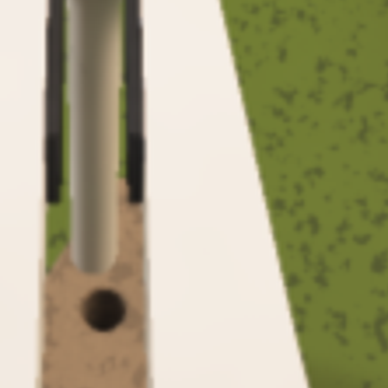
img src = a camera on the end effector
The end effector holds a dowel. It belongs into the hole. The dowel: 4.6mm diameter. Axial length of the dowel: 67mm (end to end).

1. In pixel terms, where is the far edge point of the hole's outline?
(100, 288)
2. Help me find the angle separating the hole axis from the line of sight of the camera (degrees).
24 degrees
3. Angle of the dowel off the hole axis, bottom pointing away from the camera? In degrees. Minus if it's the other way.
-4
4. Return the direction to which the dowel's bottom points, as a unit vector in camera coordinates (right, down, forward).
[0.00, 0.72, 0.69]
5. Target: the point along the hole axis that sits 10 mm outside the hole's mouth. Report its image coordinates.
(96, 270)
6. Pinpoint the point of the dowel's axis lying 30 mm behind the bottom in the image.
(94, 82)
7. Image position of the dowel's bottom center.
(94, 254)
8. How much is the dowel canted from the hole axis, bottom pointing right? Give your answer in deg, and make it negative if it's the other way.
-5
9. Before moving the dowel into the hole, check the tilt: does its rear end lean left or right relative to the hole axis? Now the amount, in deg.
right, 5 degrees
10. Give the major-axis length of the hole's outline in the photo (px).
44 px
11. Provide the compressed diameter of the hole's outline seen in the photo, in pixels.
42 px
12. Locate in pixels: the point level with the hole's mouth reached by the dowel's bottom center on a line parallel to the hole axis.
(103, 309)
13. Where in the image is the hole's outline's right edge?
(124, 305)
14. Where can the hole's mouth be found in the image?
(103, 309)
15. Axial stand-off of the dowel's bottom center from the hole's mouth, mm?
13.8 mm
